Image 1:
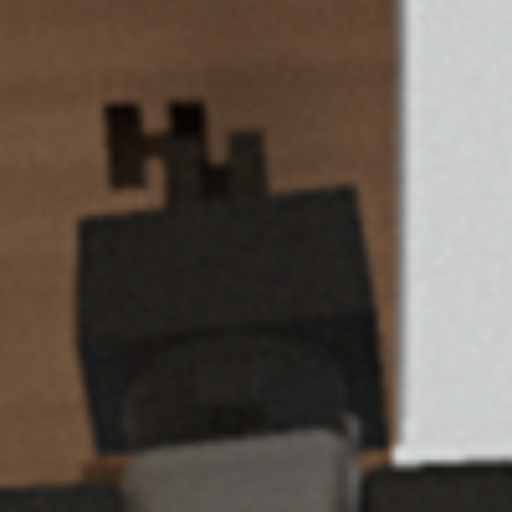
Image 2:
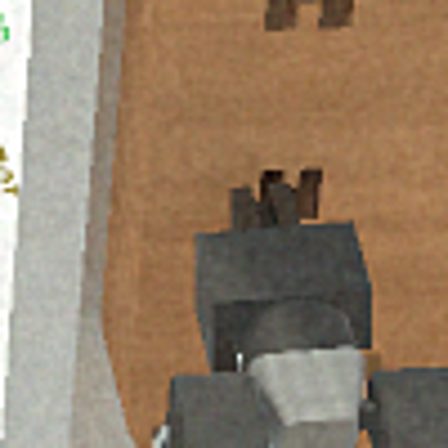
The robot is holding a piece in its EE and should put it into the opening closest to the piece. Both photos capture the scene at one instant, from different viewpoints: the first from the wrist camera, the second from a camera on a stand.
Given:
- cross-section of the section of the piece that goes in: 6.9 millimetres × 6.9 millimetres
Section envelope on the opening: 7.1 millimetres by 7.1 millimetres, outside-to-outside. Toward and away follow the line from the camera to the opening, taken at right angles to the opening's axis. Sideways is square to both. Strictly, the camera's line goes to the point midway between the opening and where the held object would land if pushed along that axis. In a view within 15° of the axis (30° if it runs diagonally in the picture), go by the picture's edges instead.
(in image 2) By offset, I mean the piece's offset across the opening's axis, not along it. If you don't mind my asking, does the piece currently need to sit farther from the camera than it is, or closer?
farther

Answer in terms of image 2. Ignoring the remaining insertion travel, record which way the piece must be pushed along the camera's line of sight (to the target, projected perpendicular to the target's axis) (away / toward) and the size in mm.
Away, 1.9 mm

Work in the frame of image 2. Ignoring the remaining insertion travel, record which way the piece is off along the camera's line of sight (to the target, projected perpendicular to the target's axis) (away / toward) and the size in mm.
Toward, 1.9 mm

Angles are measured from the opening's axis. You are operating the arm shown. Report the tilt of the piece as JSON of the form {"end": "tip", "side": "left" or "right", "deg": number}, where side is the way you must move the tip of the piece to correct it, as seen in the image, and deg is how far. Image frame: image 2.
{"end": "tip", "side": "left", "deg": 2}

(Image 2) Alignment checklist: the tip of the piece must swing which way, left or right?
left

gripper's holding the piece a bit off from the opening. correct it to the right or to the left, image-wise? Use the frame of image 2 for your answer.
to the right

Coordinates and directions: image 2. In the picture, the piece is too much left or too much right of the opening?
Too much left

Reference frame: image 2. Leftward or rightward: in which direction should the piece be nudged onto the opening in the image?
Rightward
